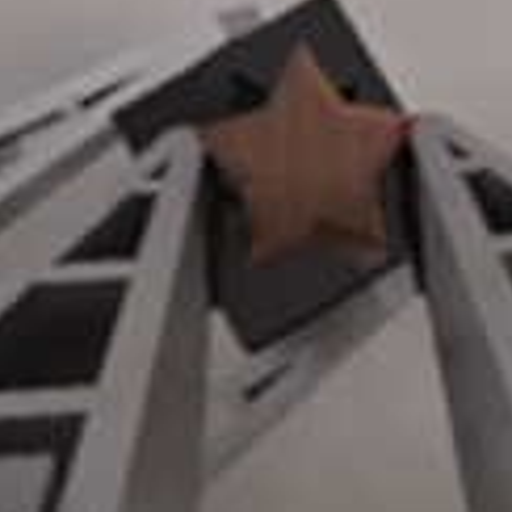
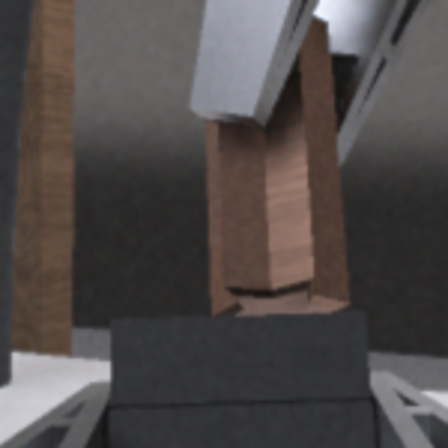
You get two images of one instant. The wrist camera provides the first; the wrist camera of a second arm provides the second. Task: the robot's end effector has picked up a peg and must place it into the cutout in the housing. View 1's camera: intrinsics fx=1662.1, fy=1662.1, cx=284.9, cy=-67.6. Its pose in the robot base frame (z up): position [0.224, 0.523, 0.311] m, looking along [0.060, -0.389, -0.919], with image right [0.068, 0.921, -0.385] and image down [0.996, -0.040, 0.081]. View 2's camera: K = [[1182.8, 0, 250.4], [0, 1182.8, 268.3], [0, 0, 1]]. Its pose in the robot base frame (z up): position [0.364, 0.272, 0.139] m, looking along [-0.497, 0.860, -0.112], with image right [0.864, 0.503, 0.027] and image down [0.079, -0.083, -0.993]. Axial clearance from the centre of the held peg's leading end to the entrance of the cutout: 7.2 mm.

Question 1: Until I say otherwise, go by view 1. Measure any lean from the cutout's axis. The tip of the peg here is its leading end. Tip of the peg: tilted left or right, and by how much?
Right by 2°
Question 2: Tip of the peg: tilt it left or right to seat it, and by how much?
Left by 2°
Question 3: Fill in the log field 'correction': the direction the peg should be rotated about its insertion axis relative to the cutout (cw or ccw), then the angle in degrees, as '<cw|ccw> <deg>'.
ccw 27
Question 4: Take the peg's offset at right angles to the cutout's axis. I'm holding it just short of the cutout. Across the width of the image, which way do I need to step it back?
To the left.
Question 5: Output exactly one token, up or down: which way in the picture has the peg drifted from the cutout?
down
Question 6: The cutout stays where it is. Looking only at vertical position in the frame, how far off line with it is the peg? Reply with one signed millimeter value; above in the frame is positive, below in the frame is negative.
-5.7 mm
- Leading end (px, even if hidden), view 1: (310,201)
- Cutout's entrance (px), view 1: (287,163)
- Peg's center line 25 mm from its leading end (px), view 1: (309,185)
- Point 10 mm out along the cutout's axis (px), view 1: (288,155)
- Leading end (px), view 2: (277,309)
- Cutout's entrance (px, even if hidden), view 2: (239,353)
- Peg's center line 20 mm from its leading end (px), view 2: (271,197)
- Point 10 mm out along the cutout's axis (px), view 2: (237,295)
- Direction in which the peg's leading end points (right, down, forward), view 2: [0.04, 0.93, -0.36]
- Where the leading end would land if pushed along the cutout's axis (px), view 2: (279,351)
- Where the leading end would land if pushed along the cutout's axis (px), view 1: (309,205)
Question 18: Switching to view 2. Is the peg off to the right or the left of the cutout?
It's off to the right.
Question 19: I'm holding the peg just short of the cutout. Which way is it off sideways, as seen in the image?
Right.
